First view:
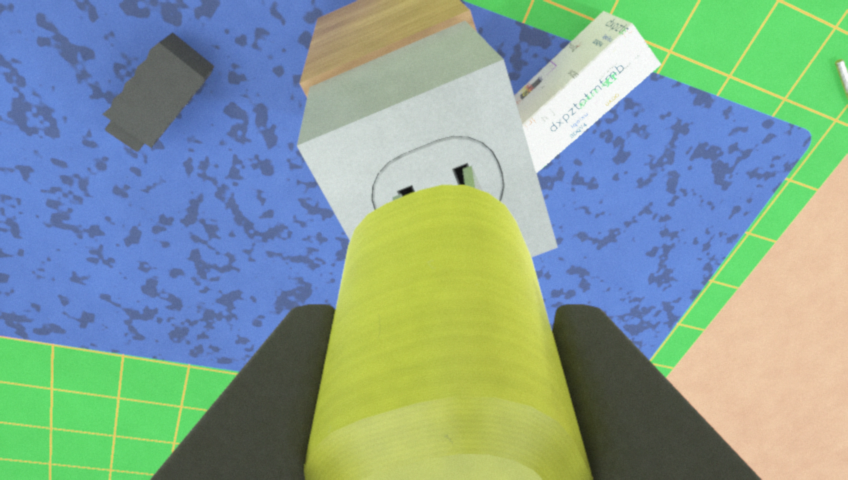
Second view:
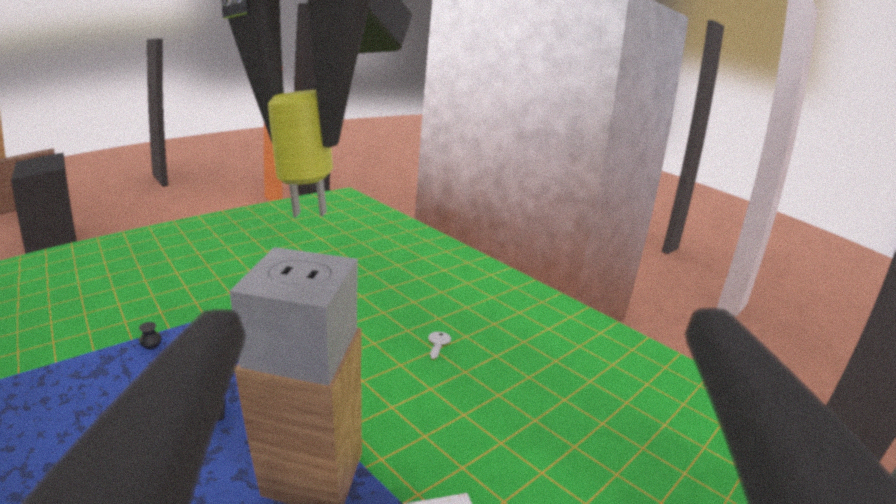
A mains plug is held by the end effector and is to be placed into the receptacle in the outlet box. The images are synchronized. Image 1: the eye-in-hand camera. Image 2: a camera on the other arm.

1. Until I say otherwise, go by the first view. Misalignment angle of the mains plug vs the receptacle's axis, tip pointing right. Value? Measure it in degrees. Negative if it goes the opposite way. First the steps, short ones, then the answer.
Tip at (438, 195)
50 mm back along its center line: (451, 471)
If it were straight, that would be at (517, 454)
The difference has a component of 68.4 px left
At about 11.05 px/mm, that's 68.4 / 11.05 = 6.2 mm
Its tail end leans asin(6.2 / 50) = 7° that way, so its tip points right
Final answer: 7
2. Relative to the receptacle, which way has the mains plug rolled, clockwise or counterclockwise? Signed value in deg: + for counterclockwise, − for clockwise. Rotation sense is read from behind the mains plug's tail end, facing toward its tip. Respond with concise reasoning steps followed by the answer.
Across its tip, its midline runs from (400, 210) to (478, 180)
Matched to the receptacle, that would run from (399, 208) to (479, 182)
So it's rolled about 4° counterclockwise
Final answer: 4
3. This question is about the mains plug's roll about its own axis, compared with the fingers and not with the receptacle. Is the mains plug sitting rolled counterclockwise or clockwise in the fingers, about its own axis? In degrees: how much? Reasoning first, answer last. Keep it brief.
Across its tip, its midline runs from (400, 210) to (478, 180)
Square in the fingers, that would run from (396, 195) to (481, 195)
So it's rolled about 24° counterclockwise
Final answer: counterclockwise, 24°
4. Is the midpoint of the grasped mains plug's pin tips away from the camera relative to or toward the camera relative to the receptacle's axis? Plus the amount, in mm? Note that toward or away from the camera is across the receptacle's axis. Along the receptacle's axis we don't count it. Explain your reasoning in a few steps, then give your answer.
The first view: tip at (438, 195), receptacle at (438, 193)
The second view: tip at (310, 215), receptacle at (299, 272)
Let g be the gap along the axis, d the offset away from the first view's camera, and s the offset to the right in the first view
s ≈ -0.1 mm
In the first view it looks 0.4 mm out along the axis: 0.48 g + 0.88 d = 0.4
In the second view it looks 25.6 mm out along the axis: 0.89 g - 0.4 d - 0.21 s = 25.6
Solving: g = 23.2 mm, d = -12.2 mm
Final answer: toward, 12.2 mm
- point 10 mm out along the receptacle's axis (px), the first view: (445, 215)
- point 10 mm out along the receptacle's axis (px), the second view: (299, 252)
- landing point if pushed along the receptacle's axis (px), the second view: (310, 261)
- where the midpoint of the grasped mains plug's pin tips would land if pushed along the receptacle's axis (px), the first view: (423, 143)
